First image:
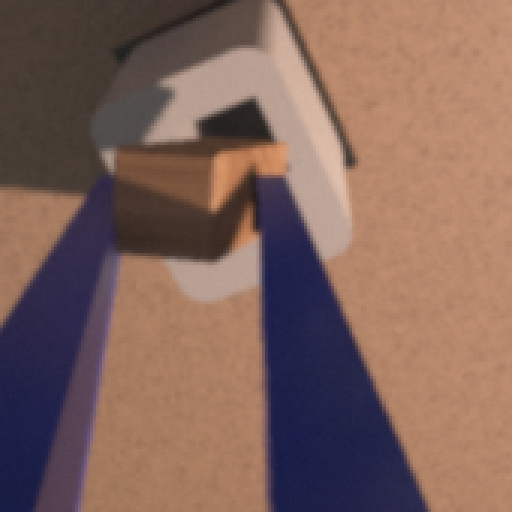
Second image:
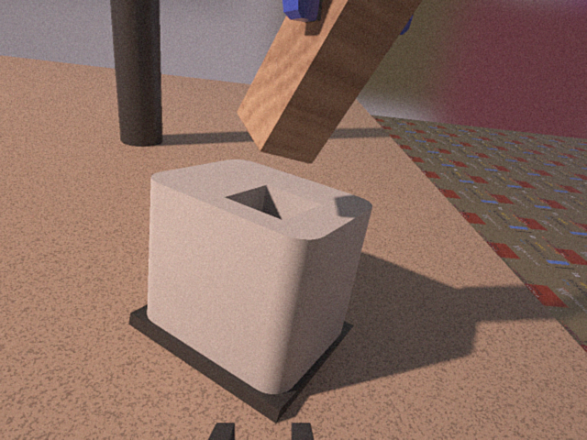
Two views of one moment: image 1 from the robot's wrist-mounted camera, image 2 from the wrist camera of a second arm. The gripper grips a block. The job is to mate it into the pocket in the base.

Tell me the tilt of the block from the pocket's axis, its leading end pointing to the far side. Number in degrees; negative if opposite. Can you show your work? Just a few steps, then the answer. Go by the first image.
Leading end at [247, 178]
50 mm back along its center line: [192, 195]
If it were straight, that would be at [236, 273]
The difference has a component of 62.6 px to the near side
At about 3.82 px/mm, that's 62.6 / 3.82 = 16.4 mm
Its rear end leans asin(16.4 / 50) = 19° that way, so its leading end points to the far side
Answer: 19
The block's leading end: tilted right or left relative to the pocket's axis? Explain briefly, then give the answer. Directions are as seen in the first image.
Leading end at [247, 178]
50 mm back along its center line: [192, 195]
If it were straight, that would be at [236, 273]
The difference has a component of 53.7 px left
At about 4.39 px/mm, that's 53.7 / 4.39 = 12.2 mm
Its rear end leans asin(12.2 / 50) = 14° that way, so its leading end points right
Answer: right
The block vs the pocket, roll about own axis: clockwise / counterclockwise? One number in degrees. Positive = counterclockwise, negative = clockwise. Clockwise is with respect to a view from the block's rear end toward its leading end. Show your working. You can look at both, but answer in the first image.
Across its leading end, its midline runs from [245, 214] to [249, 142]
Matched to the pocket, that would run from [260, 212] to [234, 145]
So it's rolled about 25° clockwise
Answer: -25
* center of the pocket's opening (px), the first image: [233, 150]
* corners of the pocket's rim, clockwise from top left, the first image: [175, 129], [255, 95], [291, 170], [213, 201]
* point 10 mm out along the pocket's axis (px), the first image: [231, 163]
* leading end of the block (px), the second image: [273, 140]
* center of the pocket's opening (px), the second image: [274, 200]
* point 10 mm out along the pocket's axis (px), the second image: [277, 176]
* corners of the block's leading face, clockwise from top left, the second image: [239, 116], [284, 130], [307, 163], [260, 151]
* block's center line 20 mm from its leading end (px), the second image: [302, 90]
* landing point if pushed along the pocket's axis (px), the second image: [264, 203]
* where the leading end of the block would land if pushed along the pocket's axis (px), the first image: [250, 145]
